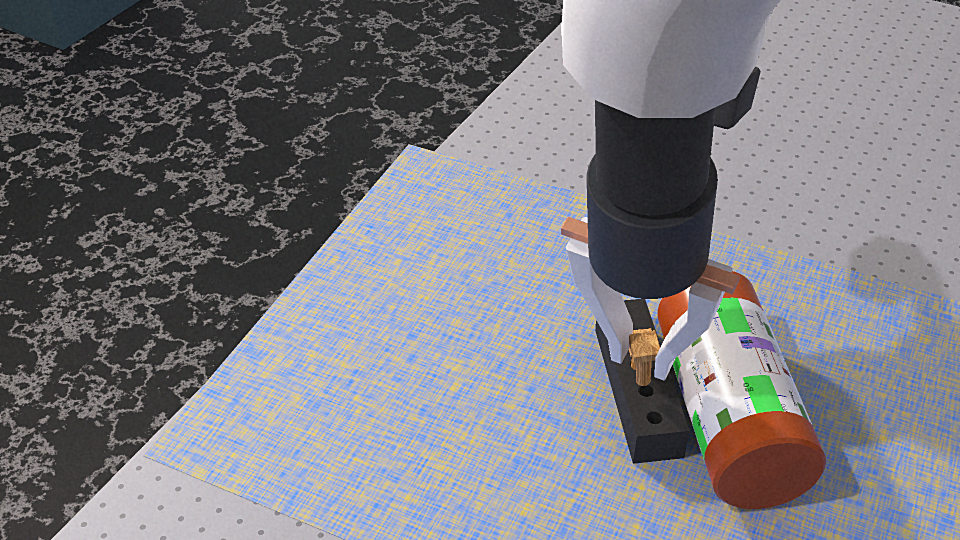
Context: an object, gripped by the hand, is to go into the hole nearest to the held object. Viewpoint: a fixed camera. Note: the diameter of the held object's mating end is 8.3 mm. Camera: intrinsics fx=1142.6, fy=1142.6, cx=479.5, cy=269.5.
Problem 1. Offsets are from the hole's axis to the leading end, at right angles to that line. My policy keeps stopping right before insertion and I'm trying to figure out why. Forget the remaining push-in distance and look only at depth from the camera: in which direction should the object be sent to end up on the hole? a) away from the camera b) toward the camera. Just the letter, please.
a
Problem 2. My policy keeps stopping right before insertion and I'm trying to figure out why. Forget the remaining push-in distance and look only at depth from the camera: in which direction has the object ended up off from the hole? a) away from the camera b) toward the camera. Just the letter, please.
b
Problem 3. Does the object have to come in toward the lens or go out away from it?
out
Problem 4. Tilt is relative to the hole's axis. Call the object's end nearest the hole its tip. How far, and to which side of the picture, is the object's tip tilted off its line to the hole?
3° to the right
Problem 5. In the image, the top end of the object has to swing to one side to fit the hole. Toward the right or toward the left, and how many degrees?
Toward the right, 3°
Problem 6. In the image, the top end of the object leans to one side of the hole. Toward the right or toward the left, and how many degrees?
Toward the left, 3°
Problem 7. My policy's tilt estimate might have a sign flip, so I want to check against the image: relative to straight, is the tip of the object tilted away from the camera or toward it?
The tip is tilted away from the camera.
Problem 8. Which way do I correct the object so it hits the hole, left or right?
right
